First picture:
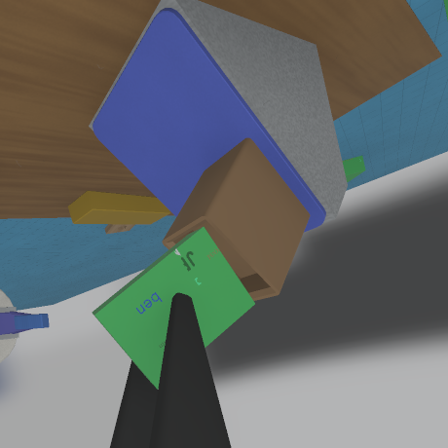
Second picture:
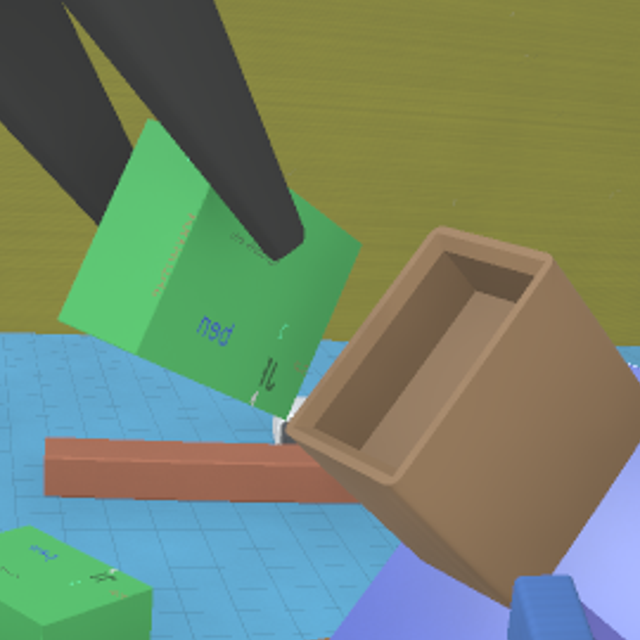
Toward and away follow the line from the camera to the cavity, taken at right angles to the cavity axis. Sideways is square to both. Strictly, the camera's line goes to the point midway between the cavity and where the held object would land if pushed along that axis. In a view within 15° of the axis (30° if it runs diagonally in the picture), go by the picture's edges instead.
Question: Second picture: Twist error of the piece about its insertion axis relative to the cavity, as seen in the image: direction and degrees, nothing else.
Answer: counterclockwise 5°
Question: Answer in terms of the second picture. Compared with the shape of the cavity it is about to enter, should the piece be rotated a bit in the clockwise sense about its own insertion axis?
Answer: Yes
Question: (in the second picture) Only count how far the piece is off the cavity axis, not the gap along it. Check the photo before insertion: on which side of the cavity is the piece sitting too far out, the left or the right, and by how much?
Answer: The left, 12.5 mm
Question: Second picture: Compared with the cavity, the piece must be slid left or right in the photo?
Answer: Right
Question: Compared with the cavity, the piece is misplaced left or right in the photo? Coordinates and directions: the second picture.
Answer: Left
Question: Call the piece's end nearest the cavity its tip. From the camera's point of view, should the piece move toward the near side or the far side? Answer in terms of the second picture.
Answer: Toward the near side.
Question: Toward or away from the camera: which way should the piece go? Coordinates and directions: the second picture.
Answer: Toward the camera
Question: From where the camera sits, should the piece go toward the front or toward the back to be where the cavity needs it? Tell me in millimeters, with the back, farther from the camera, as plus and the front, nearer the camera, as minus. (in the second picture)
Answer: -12.7 mm
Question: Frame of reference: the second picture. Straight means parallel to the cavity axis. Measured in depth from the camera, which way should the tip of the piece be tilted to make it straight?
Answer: Toward the camera
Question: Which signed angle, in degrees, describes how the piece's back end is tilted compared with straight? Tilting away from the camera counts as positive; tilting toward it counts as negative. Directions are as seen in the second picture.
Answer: -24°
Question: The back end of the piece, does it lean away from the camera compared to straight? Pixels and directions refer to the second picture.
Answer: No
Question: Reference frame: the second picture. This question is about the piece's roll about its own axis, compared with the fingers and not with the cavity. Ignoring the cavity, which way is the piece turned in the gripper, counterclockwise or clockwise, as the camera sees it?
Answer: It's turned clockwise in the gripper.
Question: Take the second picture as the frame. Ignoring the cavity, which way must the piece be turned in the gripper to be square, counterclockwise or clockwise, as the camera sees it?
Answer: It must be turned counterclockwise in the gripper.
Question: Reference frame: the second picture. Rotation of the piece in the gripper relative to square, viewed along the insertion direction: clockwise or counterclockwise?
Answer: Clockwise
